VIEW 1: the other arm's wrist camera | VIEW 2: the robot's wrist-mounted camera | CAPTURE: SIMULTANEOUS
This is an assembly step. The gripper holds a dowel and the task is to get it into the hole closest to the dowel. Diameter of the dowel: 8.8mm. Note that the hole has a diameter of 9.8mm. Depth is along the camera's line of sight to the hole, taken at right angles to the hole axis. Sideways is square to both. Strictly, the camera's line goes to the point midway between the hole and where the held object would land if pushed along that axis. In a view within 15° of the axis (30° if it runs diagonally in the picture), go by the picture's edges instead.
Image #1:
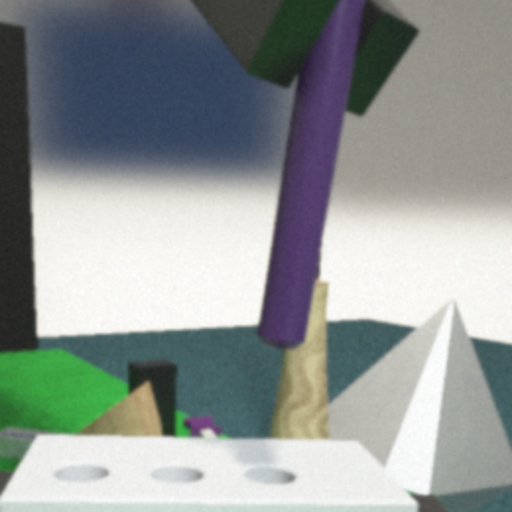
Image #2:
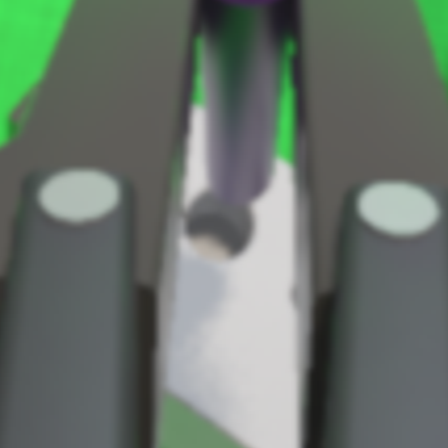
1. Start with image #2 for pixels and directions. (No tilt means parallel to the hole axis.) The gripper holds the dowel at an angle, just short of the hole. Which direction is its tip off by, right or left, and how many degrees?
Right, 6 degrees
